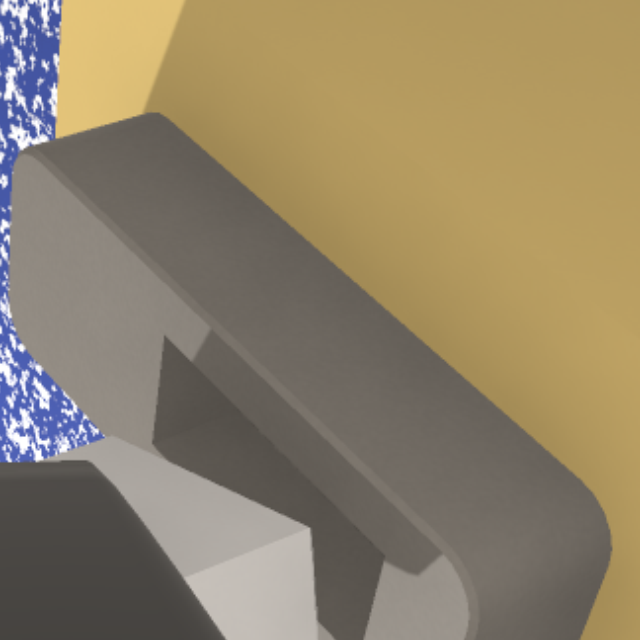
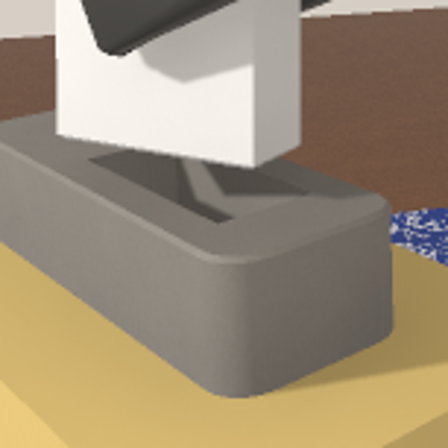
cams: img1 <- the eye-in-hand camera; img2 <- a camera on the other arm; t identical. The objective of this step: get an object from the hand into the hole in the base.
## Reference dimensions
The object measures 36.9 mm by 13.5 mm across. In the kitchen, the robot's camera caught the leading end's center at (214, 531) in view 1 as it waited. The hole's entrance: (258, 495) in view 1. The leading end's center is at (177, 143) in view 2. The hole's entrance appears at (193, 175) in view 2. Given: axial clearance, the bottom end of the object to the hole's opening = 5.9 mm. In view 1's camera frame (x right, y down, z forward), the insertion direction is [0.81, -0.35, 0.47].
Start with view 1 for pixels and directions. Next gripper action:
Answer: Swing the object's tail end 2.3° away from the viewer, pivoting on its leading end. Twist it 22.6° clockwise, as seen from its tail end. Move the object 2 mm toward the top of the picture and 2 mm toward the viewer. Then push it straight in.
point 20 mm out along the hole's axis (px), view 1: (109, 558)
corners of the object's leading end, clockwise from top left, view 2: (64, 138), (113, 121), (294, 149), (251, 169)
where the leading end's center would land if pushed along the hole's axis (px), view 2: (179, 179)
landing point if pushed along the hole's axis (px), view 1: (256, 513)
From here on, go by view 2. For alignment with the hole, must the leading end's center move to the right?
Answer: yes
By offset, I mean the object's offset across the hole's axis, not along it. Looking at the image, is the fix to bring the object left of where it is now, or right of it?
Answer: The fix is to bring it right.
